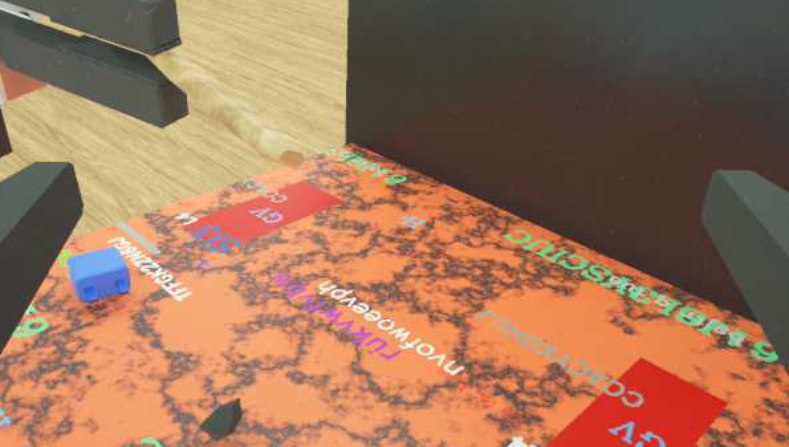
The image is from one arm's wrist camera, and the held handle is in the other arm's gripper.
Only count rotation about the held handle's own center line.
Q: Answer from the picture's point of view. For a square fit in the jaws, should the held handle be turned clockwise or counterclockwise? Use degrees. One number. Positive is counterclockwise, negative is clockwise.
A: 31

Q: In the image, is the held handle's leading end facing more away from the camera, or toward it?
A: Toward

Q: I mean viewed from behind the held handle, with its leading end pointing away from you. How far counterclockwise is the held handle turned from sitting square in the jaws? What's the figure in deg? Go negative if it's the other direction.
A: 31
